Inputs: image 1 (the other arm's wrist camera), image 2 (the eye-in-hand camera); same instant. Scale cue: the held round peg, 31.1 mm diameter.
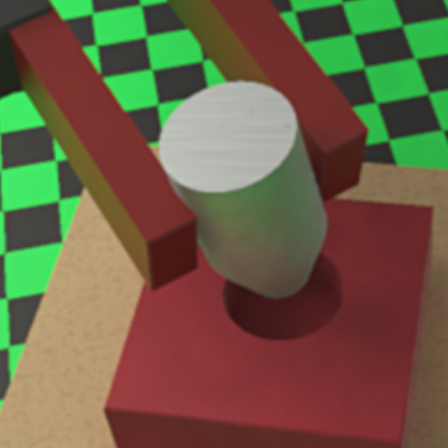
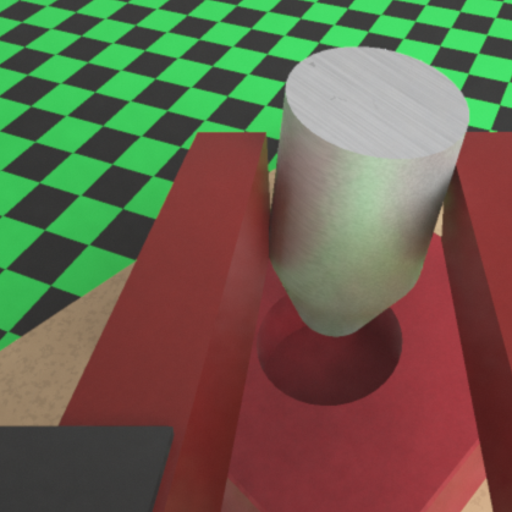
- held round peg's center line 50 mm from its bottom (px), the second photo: (372, 122)
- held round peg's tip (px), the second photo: (332, 305)
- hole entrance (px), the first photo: (283, 290)
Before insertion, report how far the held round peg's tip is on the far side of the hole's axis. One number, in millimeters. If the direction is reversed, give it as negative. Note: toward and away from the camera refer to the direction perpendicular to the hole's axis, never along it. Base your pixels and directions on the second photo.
1.2
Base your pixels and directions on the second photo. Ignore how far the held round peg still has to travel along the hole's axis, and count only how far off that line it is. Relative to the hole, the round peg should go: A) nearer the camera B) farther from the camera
A
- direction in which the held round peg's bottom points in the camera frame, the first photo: [0.19, 0.57, 0.80]
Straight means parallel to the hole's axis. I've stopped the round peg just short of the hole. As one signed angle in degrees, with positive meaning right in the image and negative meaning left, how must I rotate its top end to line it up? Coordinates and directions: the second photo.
-9°
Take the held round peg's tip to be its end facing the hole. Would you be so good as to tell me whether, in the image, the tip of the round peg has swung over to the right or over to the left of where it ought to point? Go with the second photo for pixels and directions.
It has swung 9° over to the left.
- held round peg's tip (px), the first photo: (280, 272)
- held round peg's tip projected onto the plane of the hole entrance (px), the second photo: (333, 333)
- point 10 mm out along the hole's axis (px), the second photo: (328, 309)
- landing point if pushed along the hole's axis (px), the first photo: (282, 295)
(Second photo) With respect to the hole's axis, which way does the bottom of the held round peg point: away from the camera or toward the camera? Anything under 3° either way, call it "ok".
ok
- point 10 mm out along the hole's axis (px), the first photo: (280, 267)
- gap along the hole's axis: 9.6 mm
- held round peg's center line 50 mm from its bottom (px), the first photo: (233, 150)
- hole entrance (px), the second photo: (329, 338)
